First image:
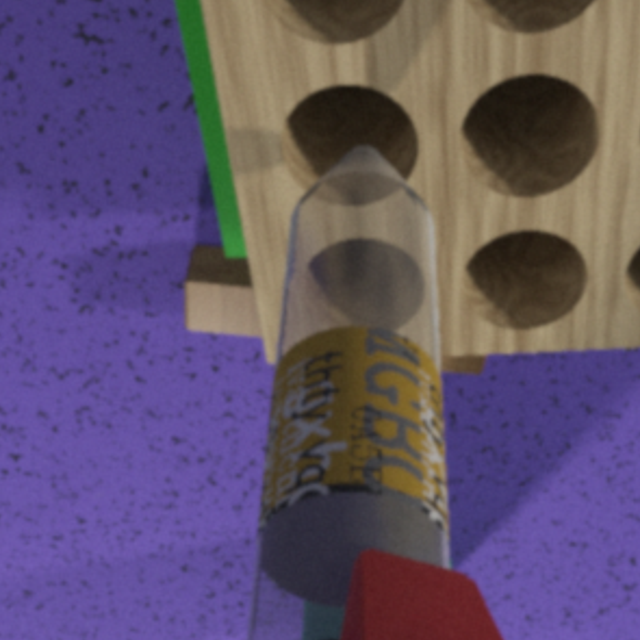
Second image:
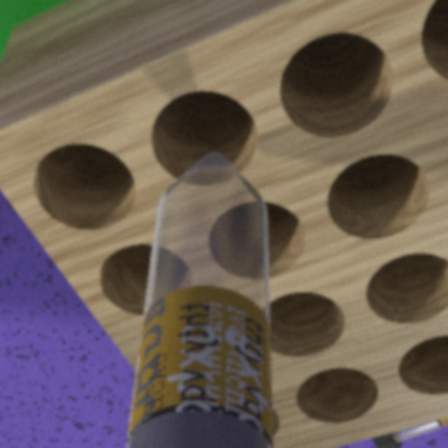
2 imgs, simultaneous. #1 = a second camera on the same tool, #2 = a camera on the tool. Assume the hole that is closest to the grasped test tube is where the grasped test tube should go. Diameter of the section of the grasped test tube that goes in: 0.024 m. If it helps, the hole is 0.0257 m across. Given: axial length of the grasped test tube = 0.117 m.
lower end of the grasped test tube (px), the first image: (363, 159)
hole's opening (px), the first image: (349, 148)
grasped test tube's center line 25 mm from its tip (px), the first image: (361, 245)
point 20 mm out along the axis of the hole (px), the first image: (346, 209)
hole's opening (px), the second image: (204, 140)
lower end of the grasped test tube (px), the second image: (215, 163)
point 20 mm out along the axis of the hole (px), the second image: (203, 187)
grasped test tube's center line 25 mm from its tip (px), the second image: (211, 227)
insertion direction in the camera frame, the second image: [0.00, -0.70, 0.72]
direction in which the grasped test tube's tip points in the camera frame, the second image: [0.03, -0.70, 0.71]
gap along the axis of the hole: 6.8 mm
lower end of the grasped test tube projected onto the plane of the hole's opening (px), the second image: (215, 147)
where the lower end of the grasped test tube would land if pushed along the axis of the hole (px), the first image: (364, 139)

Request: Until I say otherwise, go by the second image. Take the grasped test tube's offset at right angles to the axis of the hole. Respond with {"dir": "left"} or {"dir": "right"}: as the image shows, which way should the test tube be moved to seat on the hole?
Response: {"dir": "left"}

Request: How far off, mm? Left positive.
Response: -2.6 mm

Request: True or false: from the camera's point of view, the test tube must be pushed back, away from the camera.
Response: False

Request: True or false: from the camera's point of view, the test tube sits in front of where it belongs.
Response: False

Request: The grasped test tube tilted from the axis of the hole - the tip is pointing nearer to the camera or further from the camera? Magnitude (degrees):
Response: nearer, 1°

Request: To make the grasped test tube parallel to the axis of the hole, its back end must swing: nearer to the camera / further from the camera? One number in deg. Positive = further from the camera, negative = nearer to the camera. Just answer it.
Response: -1

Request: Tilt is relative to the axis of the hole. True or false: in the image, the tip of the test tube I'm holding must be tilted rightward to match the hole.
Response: False

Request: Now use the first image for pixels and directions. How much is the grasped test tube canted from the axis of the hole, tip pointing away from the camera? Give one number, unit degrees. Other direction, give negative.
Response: -2

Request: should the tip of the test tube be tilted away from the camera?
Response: yes
